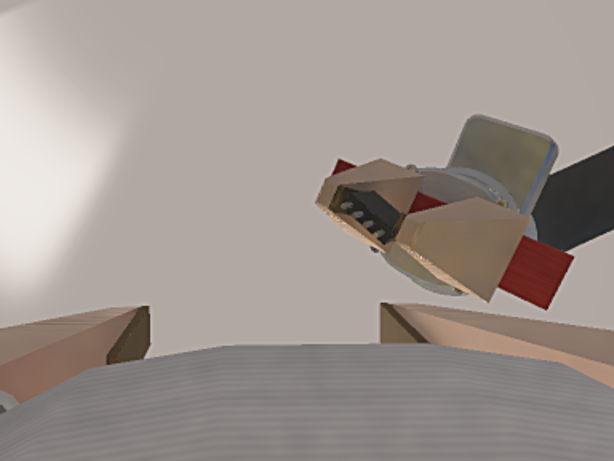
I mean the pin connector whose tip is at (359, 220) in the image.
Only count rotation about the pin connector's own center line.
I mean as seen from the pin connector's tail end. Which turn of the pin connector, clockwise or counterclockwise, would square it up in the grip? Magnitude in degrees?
Clockwise, 18.0°
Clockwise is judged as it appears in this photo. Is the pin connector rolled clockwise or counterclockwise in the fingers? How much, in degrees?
Clockwise, 18.0°
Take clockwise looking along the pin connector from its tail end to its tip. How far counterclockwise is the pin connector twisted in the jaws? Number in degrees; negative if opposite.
18.0
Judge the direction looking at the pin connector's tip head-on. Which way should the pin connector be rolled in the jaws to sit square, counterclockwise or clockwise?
Counterclockwise
